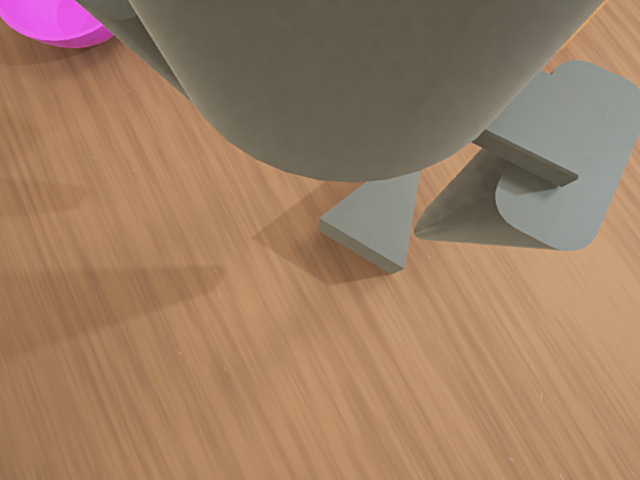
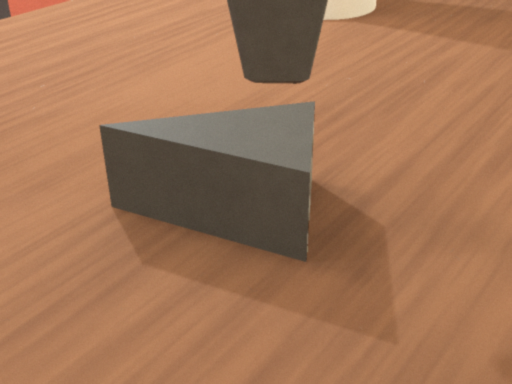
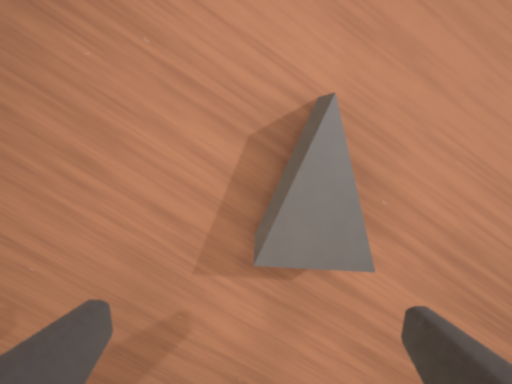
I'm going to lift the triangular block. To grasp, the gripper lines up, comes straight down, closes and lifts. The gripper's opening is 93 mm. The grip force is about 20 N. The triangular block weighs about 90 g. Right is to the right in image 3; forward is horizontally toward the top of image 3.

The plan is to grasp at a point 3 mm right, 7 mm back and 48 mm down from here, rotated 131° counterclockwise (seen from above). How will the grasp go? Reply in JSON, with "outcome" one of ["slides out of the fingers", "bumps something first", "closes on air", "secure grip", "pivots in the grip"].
{"outcome": "closes on air"}
